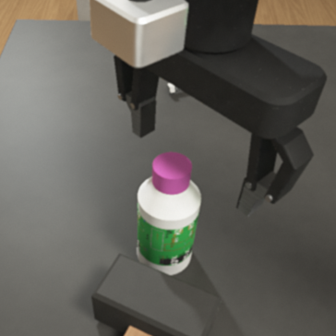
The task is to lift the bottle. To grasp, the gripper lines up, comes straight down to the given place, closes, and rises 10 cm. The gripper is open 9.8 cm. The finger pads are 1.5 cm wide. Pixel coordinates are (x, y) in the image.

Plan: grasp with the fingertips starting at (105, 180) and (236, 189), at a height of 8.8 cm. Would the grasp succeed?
Yes.
